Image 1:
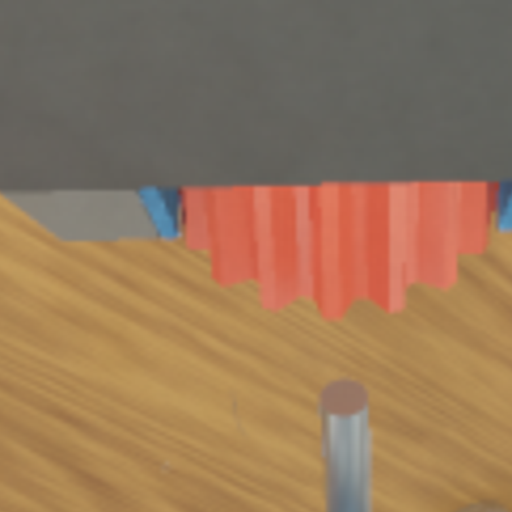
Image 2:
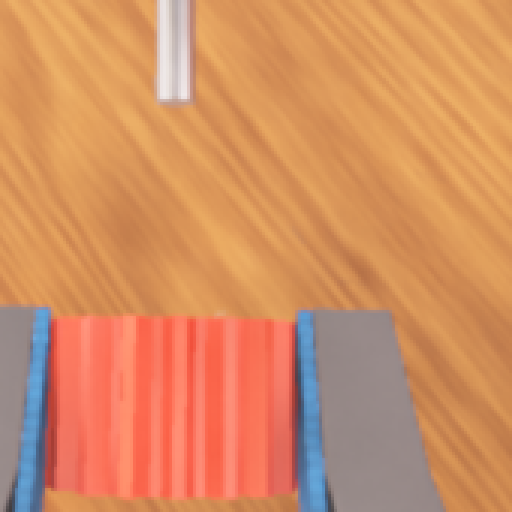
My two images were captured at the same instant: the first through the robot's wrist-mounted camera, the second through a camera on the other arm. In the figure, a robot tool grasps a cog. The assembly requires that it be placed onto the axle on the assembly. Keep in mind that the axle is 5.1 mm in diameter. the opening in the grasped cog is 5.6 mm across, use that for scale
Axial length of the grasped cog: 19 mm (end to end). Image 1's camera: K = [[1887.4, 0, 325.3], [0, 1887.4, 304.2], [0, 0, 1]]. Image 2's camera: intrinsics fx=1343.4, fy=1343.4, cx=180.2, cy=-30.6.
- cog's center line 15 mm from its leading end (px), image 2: x=172, y=452
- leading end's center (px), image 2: x=173, y=321
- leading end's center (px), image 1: x=337, y=202
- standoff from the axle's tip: 26.8 mm
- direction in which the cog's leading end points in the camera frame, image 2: [0.01, -0.96, 0.29]

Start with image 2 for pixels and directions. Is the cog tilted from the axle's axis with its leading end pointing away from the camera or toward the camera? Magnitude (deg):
toward, 0.3 degrees
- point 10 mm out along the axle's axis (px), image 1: x=341, y=333
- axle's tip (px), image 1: x=344, y=397
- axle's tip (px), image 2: x=175, y=102
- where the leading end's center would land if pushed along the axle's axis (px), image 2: x=175, y=105

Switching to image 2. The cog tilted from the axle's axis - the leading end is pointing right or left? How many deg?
right, 0.5 degrees

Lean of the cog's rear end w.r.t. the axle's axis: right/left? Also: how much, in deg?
left, 0.5 degrees
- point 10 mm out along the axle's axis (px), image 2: x=175, y=181
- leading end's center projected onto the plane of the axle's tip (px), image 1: x=344, y=386

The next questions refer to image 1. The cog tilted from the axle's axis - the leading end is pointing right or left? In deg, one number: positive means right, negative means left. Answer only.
-0.5
